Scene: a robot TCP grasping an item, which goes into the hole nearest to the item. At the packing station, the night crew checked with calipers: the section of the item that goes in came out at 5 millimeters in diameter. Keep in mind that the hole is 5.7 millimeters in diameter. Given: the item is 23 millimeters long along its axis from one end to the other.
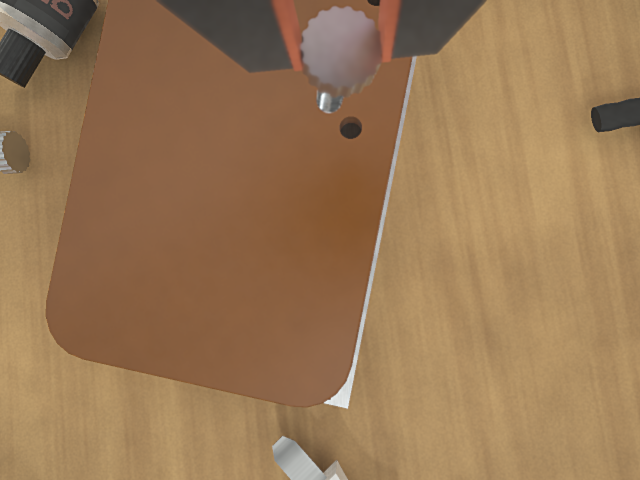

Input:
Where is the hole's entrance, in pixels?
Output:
(350, 127)

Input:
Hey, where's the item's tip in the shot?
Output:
(329, 100)

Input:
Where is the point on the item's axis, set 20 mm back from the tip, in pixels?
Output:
(340, 56)

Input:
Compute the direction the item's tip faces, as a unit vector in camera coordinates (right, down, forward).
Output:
[-0.06, 0.04, 1.00]

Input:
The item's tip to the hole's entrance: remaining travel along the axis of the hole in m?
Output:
Hard to tell from nearly end-on: roughly 0.0250 to 0.0380 m. A look from the side would help.

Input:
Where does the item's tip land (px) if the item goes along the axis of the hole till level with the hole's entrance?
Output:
(335, 135)

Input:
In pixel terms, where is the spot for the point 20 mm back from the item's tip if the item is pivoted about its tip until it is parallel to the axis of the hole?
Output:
(321, 58)

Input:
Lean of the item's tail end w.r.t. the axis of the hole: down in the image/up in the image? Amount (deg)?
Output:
Up, 1°

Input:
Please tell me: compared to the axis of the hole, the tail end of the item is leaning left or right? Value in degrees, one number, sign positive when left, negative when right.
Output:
-8

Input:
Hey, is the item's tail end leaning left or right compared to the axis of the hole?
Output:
Right

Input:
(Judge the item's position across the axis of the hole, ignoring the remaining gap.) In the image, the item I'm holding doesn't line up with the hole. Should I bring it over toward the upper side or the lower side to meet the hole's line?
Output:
upper

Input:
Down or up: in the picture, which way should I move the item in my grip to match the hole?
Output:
up
